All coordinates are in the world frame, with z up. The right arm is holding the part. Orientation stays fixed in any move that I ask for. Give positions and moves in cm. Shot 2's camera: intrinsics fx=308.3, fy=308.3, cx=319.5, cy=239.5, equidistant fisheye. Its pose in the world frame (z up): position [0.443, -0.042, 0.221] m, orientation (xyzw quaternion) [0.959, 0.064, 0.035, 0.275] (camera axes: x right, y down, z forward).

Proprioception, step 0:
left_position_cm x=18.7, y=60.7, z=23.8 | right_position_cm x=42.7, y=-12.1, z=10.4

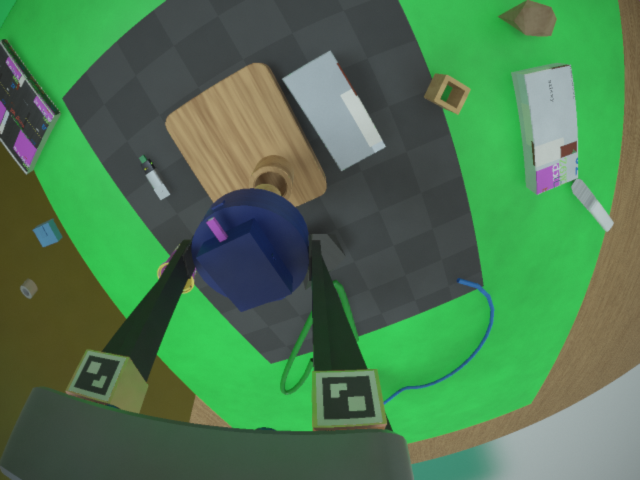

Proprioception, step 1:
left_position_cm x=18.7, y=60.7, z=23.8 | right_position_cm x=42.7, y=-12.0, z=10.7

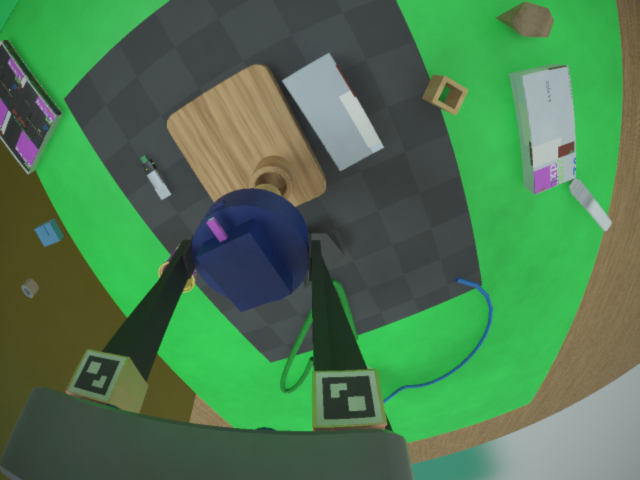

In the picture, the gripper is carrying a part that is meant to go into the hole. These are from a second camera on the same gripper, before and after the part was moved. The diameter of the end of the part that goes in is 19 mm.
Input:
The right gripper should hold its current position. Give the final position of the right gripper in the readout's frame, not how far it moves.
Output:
x=42.7, y=-12.0, z=10.7
